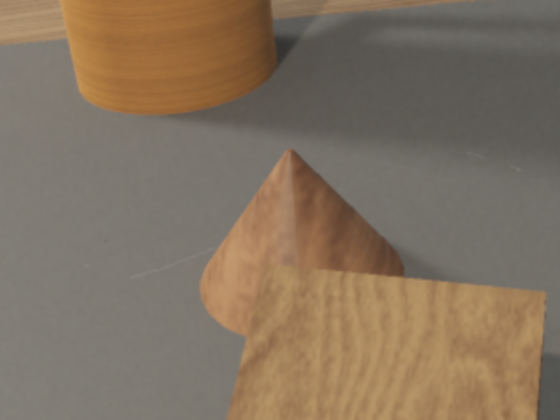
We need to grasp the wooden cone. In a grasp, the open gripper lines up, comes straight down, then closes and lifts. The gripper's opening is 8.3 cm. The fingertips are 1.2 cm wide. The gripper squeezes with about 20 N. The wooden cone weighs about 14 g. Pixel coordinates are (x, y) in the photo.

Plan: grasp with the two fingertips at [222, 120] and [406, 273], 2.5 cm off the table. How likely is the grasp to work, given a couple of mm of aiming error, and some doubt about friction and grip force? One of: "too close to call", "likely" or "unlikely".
too close to call
